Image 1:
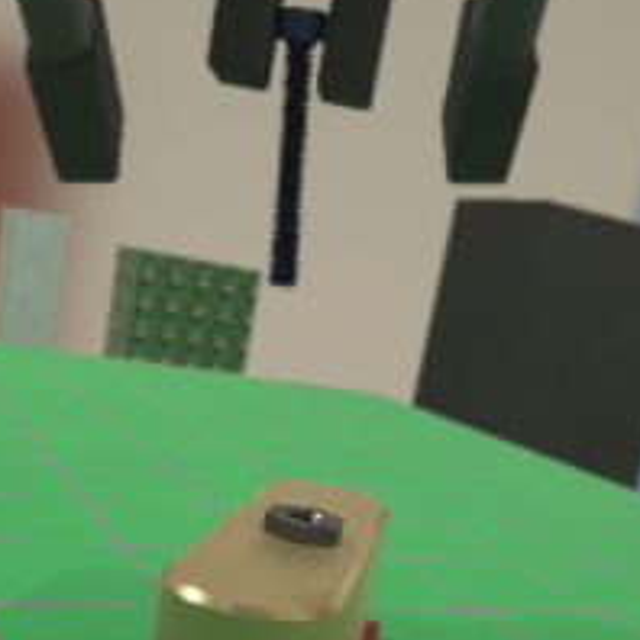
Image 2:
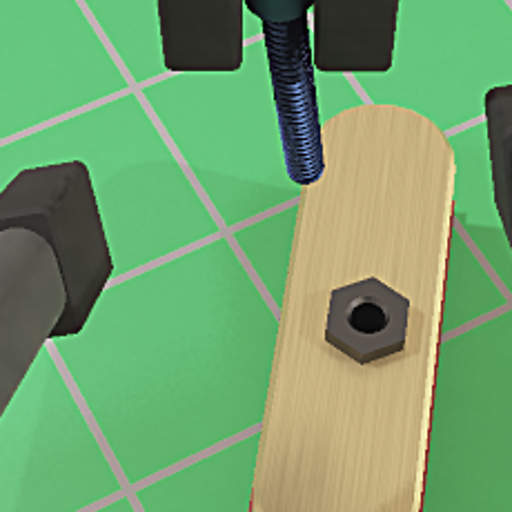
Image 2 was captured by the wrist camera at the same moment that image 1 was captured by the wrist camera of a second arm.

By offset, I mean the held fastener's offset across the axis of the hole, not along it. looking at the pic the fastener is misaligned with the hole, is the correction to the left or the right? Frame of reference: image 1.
to the right
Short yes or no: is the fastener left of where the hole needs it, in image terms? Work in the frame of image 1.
Yes
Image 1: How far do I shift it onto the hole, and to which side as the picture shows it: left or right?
10.3 mm to the right
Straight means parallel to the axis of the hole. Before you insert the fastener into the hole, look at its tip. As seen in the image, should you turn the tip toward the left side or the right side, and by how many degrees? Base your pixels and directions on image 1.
The left side, 5.8 degrees
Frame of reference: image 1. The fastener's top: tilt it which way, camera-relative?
Away from the camera.
